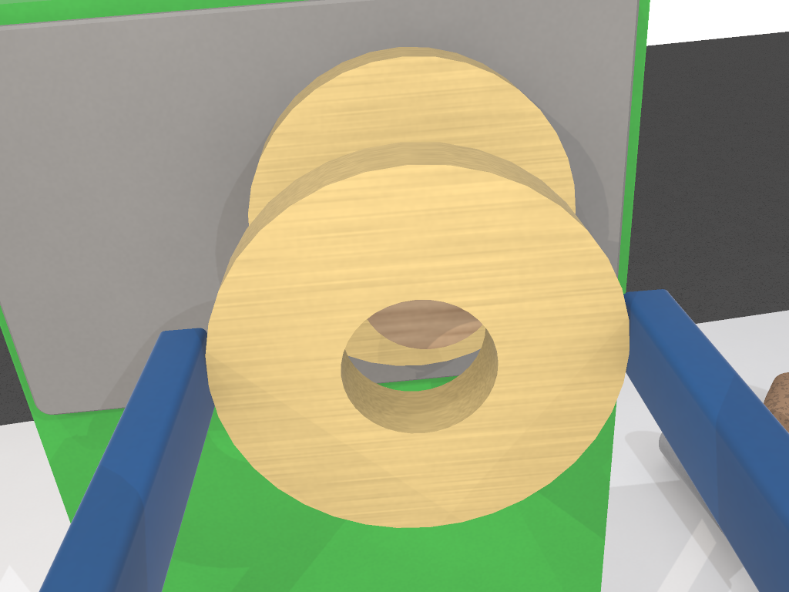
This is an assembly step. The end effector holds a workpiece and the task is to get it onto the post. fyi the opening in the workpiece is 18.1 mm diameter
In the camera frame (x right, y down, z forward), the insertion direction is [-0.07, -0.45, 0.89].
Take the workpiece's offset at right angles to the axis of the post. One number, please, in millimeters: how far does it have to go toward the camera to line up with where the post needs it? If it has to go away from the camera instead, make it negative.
+5.2 mm
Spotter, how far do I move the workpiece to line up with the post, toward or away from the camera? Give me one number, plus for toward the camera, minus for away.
+5.2 mm
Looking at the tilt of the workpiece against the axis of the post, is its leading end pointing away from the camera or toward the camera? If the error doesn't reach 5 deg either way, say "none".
none
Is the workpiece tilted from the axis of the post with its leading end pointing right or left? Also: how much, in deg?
1.2 deg right
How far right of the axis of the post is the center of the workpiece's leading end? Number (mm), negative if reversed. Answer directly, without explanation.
-3.1
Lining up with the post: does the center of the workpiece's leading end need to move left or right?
Right
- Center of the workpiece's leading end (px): (414, 331)
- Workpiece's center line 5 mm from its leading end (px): (417, 352)
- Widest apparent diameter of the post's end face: 144 px
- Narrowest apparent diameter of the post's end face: 128 px
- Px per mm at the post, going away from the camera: 7.3
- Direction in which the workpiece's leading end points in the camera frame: [-0.05, -0.45, 0.89]
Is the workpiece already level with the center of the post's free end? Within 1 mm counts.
Yes
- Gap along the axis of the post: 0.7 mm
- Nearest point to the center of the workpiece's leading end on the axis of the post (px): (430, 289)
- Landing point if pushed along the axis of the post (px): (413, 328)
